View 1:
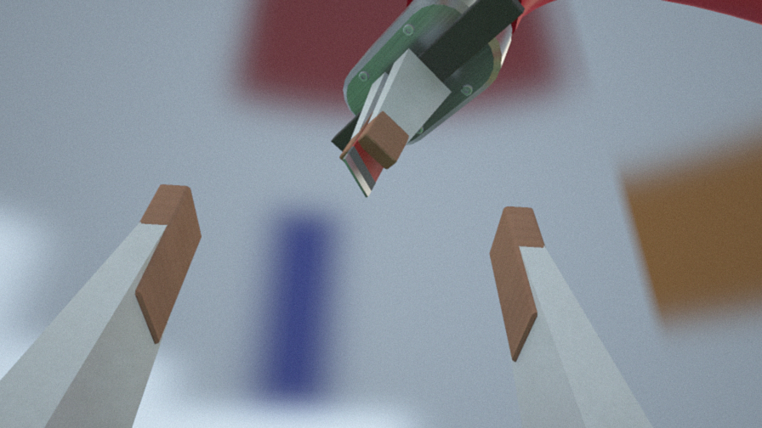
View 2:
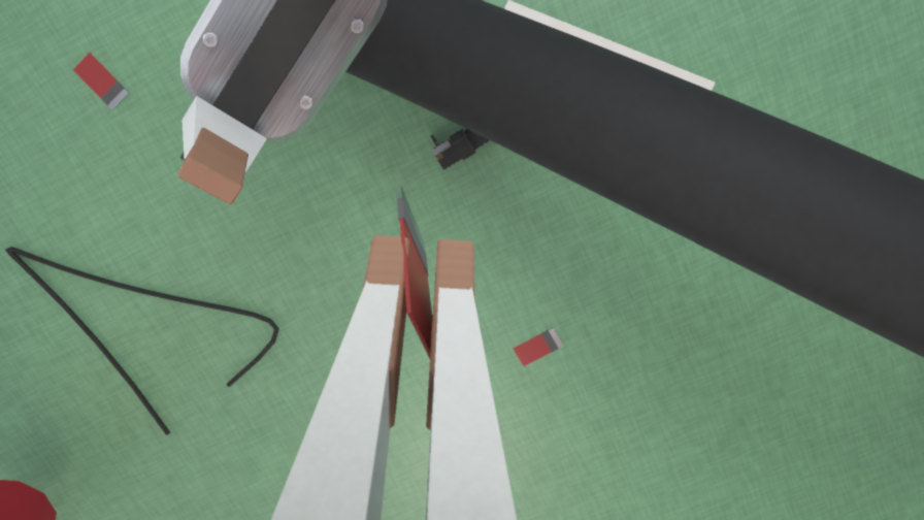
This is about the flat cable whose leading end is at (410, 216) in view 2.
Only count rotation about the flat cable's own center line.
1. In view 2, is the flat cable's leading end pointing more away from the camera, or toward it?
away

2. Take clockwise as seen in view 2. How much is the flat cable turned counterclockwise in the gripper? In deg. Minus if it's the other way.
+18
